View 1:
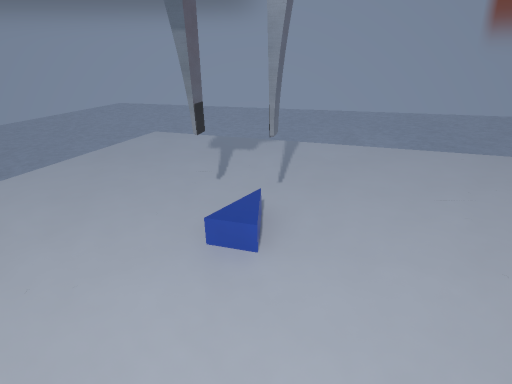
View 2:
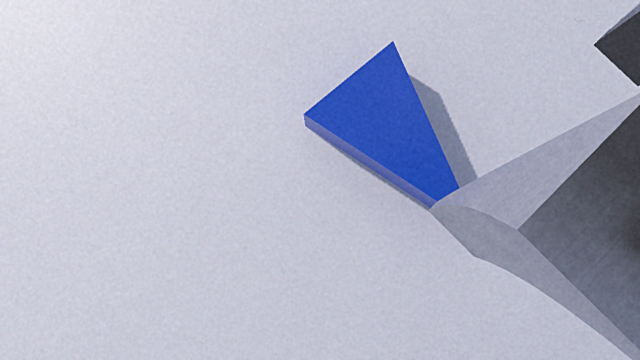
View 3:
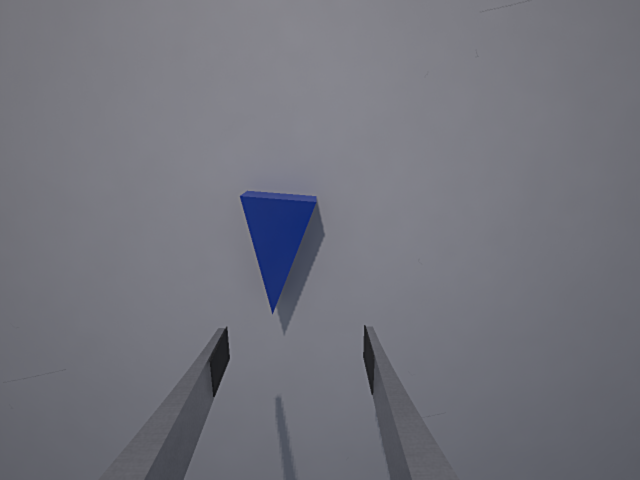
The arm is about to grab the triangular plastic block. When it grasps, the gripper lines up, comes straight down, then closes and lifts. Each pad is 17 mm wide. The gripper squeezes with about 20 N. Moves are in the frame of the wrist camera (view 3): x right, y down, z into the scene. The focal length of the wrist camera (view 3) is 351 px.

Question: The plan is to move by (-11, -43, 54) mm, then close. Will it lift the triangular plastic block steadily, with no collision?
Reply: Yes
